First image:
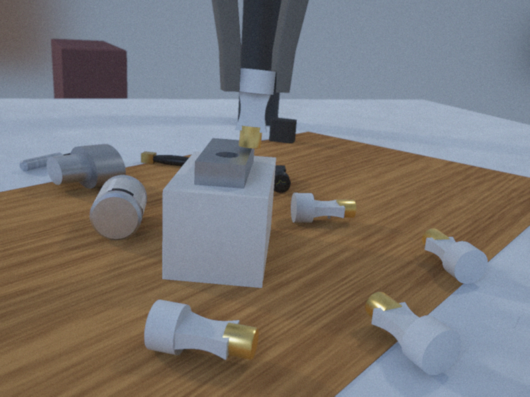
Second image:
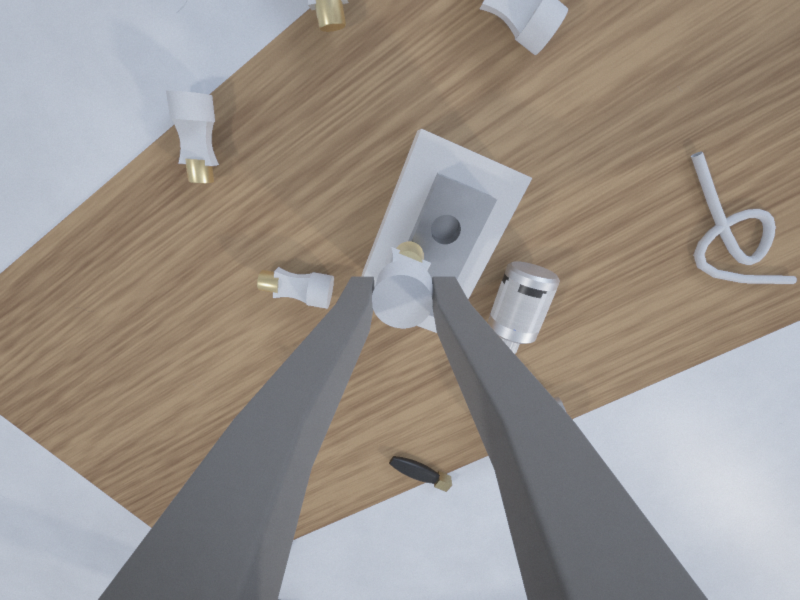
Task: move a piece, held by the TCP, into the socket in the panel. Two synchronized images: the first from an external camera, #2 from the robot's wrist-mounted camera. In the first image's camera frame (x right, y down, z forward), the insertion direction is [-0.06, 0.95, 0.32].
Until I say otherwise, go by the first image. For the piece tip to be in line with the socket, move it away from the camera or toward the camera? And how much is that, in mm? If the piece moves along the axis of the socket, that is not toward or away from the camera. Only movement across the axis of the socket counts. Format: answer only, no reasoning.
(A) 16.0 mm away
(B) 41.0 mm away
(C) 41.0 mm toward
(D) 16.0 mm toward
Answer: D
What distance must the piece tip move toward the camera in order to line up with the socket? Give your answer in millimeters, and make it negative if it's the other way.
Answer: 16.0
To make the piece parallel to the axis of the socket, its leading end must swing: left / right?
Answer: Right
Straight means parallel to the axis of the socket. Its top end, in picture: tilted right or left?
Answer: right
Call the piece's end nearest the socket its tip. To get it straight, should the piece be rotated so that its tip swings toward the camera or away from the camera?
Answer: Away from the camera
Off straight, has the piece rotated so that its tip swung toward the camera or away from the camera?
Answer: Toward the camera
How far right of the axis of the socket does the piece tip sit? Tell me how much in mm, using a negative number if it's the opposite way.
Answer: 13.1
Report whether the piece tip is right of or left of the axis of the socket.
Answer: Right
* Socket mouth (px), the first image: [227, 154]
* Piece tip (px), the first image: [249, 146]
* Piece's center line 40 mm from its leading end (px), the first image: [256, 81]
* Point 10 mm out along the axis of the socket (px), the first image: [228, 138]
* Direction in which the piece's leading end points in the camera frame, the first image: [-0.10, 0.97, 0.22]
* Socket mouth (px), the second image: [445, 229]
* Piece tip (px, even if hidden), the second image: [409, 254]
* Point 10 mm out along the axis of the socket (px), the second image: [448, 235]
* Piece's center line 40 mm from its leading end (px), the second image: [403, 294]
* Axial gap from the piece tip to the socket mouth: 1.9 mm
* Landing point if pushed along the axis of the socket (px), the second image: [408, 253]
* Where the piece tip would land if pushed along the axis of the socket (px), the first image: [249, 149]
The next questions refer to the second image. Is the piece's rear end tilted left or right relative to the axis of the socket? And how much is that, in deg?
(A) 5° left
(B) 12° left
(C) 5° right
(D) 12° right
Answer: A
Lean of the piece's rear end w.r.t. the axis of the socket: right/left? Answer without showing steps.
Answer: Left
